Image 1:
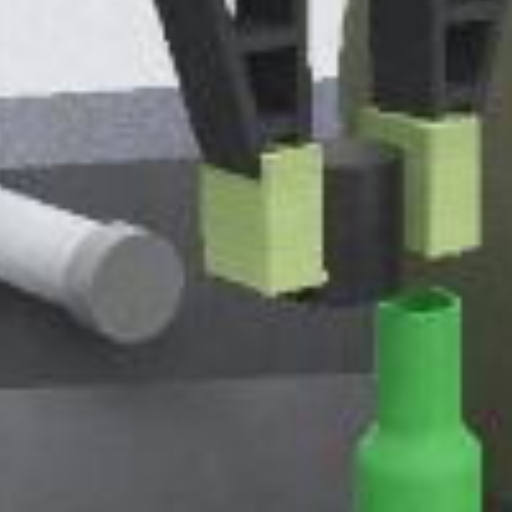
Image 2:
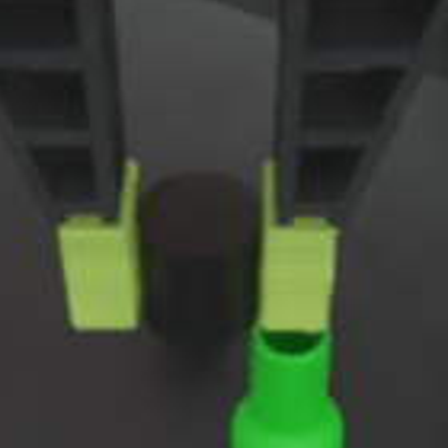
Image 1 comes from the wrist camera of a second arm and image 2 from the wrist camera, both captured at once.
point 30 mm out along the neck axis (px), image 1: (415, 72)
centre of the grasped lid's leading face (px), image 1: (341, 287)
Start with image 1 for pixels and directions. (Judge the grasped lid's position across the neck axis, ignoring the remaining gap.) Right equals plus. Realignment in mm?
10 mm
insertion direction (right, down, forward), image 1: [0.05, 0.93, 0.37]
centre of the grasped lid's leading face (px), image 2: (201, 308)
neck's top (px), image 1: (418, 300)
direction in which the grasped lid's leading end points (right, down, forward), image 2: [0.02, 0.68, 0.73]
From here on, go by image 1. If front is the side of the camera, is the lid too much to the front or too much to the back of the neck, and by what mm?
Too much to the front, 7 mm.
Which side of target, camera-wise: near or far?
Near.
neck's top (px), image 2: (290, 331)
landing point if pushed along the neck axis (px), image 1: (342, 321)
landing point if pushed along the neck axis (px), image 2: (202, 330)
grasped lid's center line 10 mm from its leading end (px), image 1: (340, 209)
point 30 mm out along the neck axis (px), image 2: (297, 160)
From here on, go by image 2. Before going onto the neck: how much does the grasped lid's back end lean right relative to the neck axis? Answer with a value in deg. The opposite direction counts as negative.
1
